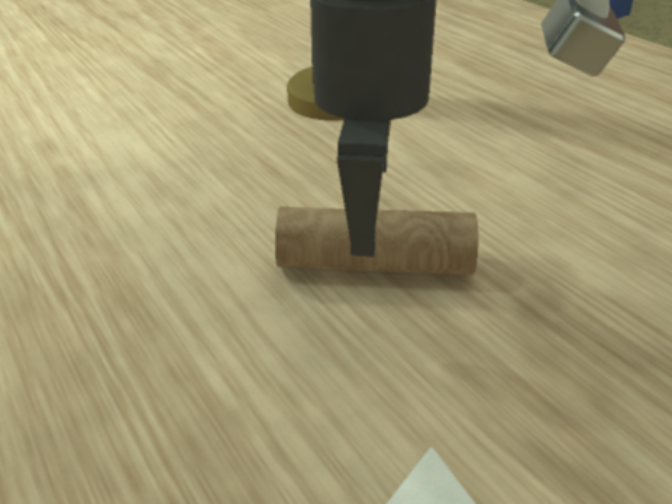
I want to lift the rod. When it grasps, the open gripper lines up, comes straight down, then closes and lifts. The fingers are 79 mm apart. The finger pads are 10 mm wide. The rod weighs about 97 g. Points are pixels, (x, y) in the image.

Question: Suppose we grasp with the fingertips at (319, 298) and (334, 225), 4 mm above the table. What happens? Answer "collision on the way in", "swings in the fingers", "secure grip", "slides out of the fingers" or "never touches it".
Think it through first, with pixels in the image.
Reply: Way in: clear.
The fingers overlap it by 36 mm from their tips.
Width at the pads: 40 mm
Once gripped, the pads press on it about 5° from head-on.
Weight: about 97 g
Center of mass: (375, 240), 31 mm horizontally from the middle of where it's gripped
The pads can hold that.
Answer: secure grip
